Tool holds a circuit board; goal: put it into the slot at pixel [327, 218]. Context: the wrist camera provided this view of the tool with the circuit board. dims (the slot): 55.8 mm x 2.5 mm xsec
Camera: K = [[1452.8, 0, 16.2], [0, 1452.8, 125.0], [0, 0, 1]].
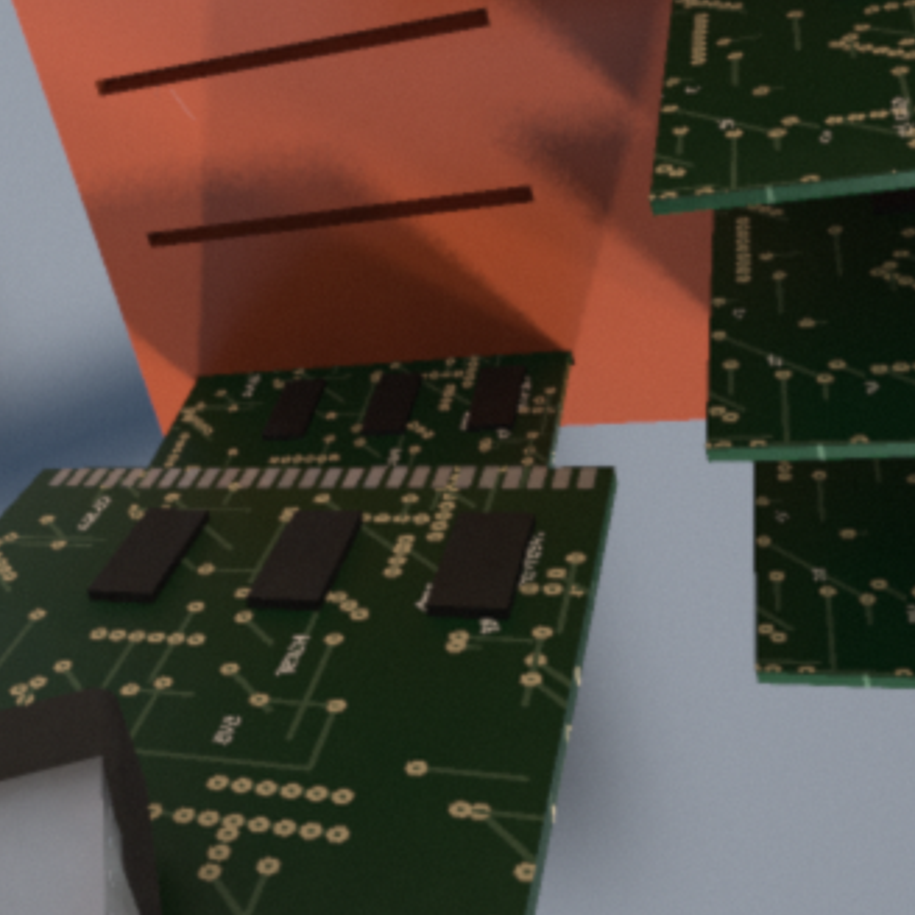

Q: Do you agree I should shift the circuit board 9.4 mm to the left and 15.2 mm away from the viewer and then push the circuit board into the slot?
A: No. Tilt the circuit board's tail end 5° to the right and 7° away from the viewer, pivoting on its leading end. Turn it 2° anticlockwise, as seen from its tail end. Then make that move, and guide it straight in.
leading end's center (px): [303, 474]
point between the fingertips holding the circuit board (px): [43, 843]
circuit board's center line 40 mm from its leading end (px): [145, 744]
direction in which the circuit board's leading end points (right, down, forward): [0.44, -0.27, 0.85]
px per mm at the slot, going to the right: 7.3
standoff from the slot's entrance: 70.1 mm
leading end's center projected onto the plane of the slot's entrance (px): [433, 158]
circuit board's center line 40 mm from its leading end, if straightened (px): [164, 812]
